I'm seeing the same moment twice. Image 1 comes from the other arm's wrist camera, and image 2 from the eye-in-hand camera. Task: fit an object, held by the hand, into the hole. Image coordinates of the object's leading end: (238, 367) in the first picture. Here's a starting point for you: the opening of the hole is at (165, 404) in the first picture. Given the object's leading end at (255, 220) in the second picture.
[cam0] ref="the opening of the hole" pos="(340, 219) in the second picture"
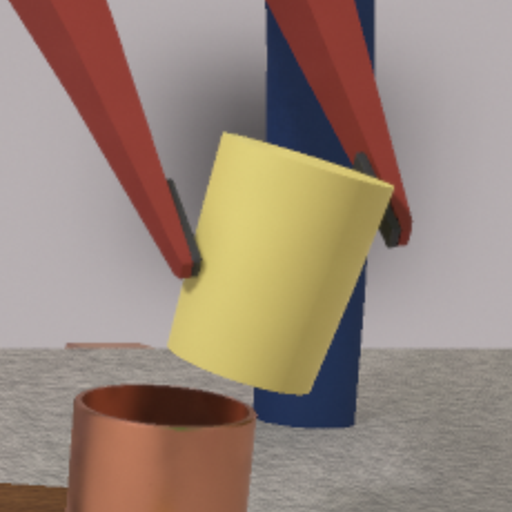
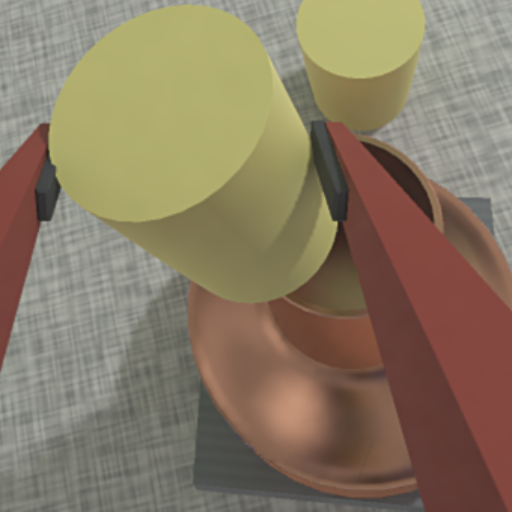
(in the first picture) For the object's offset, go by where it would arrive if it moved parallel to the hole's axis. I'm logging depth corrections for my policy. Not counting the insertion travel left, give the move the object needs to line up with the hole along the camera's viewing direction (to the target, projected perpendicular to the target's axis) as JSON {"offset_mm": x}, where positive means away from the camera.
{"offset_mm": -6}
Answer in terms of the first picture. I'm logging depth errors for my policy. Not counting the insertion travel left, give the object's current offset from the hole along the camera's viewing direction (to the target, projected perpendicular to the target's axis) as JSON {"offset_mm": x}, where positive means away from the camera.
{"offset_mm": 6}
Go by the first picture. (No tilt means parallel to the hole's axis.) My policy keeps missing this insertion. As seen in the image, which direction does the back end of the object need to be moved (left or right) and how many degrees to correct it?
Left, 12.8 degrees
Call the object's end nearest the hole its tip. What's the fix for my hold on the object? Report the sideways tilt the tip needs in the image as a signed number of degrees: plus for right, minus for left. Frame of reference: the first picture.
12.8°
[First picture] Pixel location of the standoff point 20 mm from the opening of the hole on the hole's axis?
(174, 301)
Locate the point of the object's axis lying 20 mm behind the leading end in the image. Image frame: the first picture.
(271, 268)
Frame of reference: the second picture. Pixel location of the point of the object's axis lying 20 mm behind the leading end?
(213, 171)
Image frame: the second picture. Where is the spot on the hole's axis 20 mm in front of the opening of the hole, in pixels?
(337, 174)
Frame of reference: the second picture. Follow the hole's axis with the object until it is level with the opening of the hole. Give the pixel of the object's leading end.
(260, 234)
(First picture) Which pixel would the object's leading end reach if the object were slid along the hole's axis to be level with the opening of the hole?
(235, 403)
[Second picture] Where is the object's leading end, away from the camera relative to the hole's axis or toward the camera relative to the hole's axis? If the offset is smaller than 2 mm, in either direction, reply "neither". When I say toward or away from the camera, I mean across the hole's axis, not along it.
neither
